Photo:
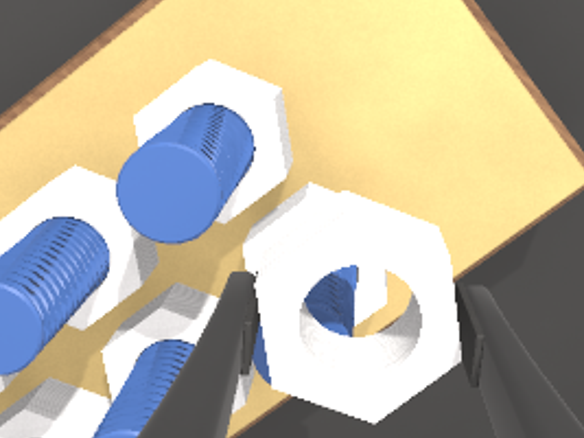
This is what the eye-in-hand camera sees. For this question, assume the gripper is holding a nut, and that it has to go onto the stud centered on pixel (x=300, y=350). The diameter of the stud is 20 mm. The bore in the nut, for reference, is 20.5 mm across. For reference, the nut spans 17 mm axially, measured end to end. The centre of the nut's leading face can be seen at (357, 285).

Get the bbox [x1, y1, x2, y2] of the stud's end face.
[253, 306, 347, 393]
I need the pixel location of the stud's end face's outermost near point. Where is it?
(306, 306)
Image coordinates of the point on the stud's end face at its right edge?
(347, 356)
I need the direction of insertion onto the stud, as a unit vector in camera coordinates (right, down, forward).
[-0.02, -0.23, 0.97]
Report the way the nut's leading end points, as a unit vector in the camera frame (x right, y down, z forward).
[-0.07, -0.22, 0.97]
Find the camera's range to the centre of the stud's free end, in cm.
16.9 cm
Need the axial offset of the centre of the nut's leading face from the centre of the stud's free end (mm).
3 mm
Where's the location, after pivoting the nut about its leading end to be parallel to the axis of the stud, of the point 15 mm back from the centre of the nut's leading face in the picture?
(355, 318)
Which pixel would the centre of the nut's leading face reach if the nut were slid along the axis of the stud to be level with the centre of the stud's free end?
(357, 280)
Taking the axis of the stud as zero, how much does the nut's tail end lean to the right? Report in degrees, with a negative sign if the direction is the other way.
3.0
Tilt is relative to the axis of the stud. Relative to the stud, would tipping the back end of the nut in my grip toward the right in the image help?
No
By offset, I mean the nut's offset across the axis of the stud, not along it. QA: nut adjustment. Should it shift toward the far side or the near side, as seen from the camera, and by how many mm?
Far side, 16 mm
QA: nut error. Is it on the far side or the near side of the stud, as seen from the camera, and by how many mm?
Near side, 16 mm
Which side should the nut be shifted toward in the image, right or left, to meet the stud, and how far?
Left, 9 mm
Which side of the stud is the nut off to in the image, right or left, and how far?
Right, 9 mm
